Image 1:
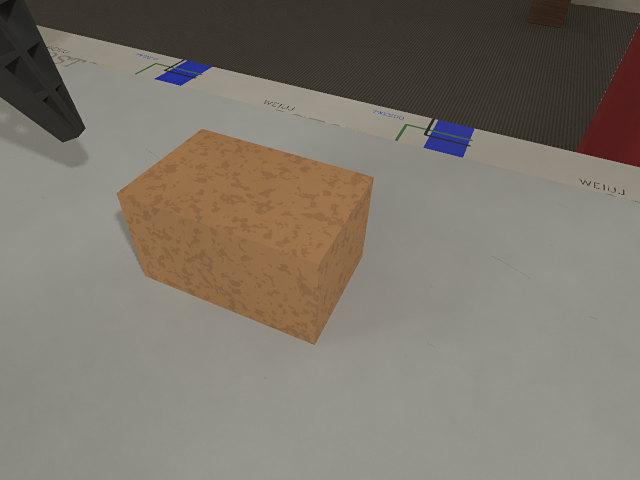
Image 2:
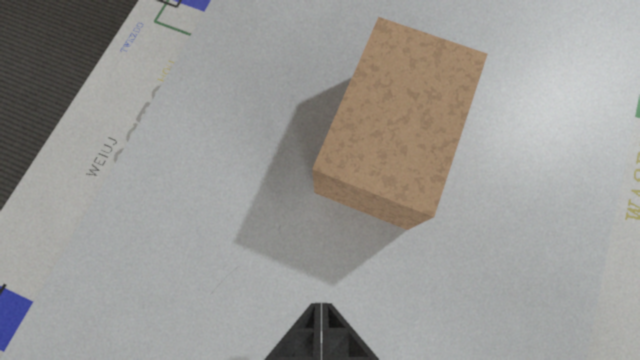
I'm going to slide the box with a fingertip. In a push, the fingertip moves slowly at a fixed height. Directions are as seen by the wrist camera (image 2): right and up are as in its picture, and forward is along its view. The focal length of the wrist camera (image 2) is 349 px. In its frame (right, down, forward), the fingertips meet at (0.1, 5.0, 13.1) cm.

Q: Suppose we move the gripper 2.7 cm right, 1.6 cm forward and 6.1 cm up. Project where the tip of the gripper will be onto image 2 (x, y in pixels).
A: (385, 154)

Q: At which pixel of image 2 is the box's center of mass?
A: (393, 129)

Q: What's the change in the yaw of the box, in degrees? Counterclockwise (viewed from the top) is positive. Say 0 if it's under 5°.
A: 0

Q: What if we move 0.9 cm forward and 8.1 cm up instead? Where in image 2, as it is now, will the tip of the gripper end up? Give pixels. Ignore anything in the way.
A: (321, 104)

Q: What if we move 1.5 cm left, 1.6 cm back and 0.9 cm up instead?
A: (276, 305)

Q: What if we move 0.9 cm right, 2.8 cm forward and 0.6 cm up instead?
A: (341, 275)

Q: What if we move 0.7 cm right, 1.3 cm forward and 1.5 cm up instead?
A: (338, 266)

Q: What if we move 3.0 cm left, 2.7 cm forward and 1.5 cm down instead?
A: (256, 323)
